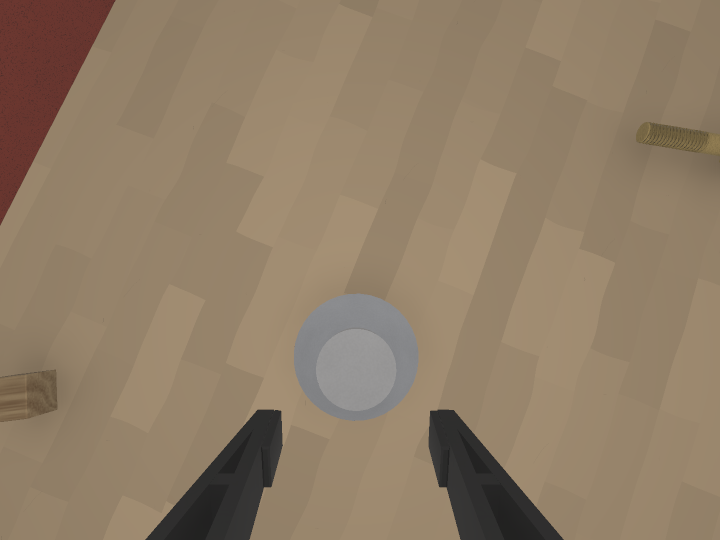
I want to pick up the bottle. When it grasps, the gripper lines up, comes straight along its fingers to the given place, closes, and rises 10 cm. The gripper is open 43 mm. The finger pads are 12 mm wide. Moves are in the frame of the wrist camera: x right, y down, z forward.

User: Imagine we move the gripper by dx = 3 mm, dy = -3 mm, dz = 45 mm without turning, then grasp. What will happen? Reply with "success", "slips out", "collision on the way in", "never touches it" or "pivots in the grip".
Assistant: success

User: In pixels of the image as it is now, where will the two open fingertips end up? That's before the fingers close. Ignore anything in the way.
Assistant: (311, 378) and (418, 378)

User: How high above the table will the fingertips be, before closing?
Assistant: 149 mm
